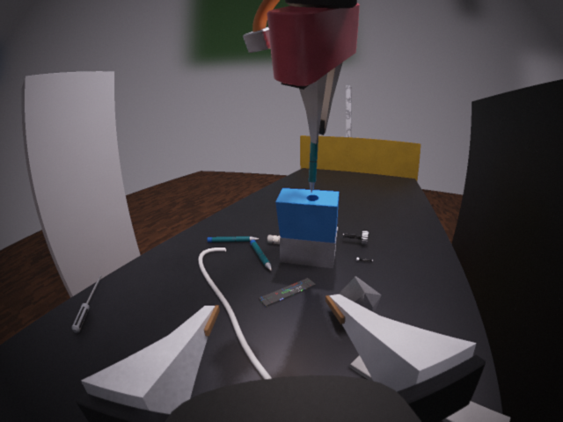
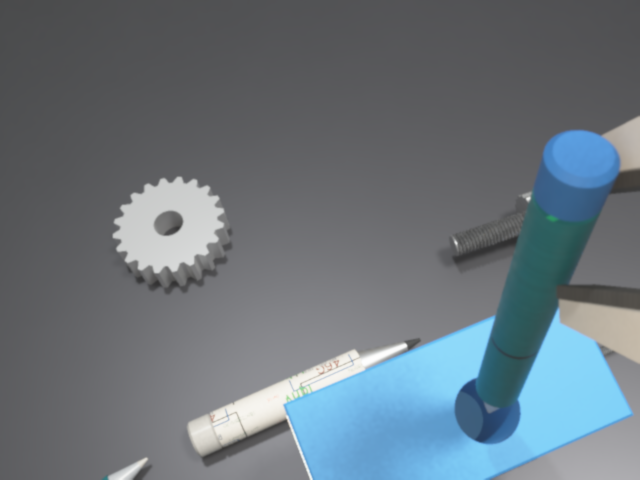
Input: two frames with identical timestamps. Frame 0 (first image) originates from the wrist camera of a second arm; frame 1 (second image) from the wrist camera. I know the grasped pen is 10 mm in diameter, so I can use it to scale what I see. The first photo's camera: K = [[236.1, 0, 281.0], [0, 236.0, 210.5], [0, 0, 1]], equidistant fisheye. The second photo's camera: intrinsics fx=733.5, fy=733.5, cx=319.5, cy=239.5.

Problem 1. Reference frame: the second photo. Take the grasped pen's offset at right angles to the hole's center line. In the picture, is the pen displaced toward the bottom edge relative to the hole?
Yes
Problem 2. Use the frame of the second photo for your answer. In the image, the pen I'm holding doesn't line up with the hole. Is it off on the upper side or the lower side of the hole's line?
lower
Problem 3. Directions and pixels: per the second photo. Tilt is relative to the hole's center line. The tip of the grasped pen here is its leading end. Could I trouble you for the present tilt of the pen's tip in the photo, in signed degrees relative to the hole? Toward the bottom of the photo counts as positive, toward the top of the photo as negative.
+17°
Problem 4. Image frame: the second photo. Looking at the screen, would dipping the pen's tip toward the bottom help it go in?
No
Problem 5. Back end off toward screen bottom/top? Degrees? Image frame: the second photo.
Toward screen top, 17°
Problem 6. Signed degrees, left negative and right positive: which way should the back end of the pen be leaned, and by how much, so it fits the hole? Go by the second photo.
+4°
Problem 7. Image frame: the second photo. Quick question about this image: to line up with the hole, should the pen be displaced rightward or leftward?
It should be displaced rightward.
